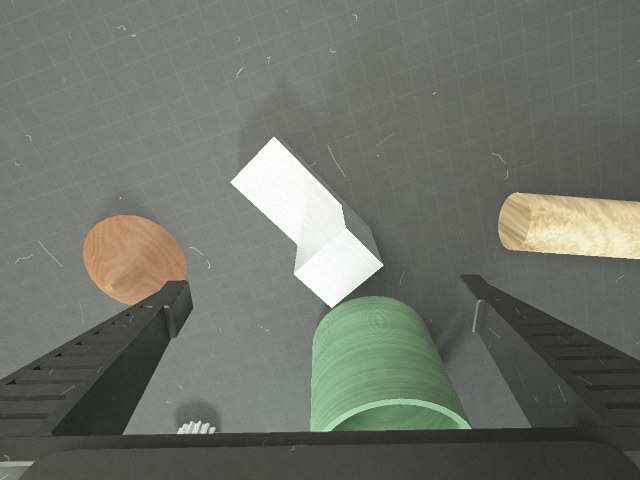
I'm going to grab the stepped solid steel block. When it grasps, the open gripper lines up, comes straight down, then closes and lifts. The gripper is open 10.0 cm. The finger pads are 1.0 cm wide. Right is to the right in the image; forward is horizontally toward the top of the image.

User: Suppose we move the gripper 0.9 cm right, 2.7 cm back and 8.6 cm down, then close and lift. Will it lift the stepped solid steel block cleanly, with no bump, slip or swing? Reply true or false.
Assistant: false

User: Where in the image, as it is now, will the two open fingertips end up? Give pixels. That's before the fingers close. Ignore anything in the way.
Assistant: [257, 261] and [416, 258]
